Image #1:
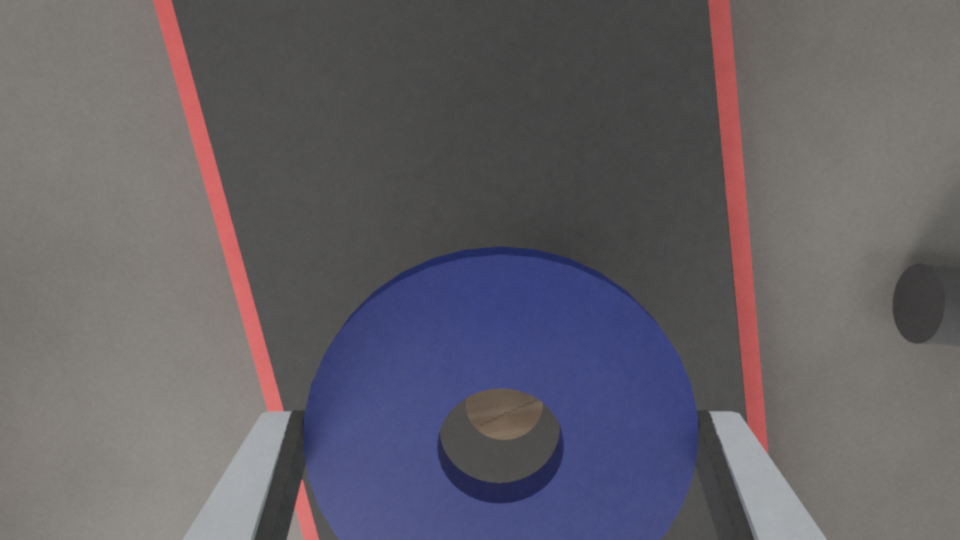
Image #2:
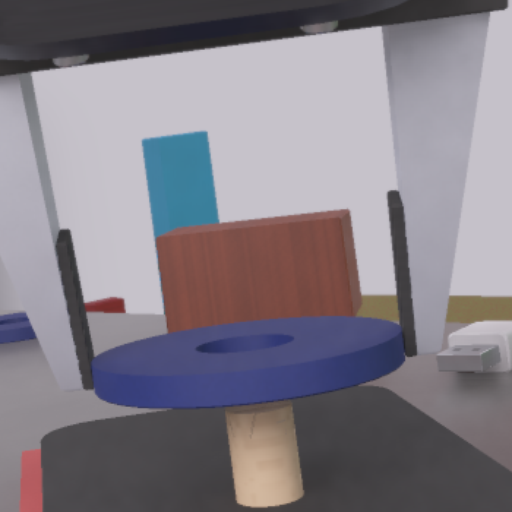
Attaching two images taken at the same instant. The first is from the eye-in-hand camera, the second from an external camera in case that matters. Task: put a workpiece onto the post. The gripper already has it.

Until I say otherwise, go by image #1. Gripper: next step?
It's lined up and straight, so push it straight on.
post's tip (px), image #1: [504, 405]
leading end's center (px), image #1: [499, 429]
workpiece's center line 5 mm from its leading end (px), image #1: [500, 447]
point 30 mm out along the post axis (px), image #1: [513, 536]
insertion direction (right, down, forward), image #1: [0.01, -0.25, 0.97]
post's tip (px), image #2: [258, 406]
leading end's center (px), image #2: [248, 374]
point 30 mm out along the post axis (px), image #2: [233, 224]
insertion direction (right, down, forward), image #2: [0.13, 0.99, -0.02]
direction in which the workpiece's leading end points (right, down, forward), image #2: [0.12, 0.99, -0.03]
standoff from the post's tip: 5.5 mm
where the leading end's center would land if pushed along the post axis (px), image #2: [253, 407]
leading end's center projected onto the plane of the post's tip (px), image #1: [498, 410]
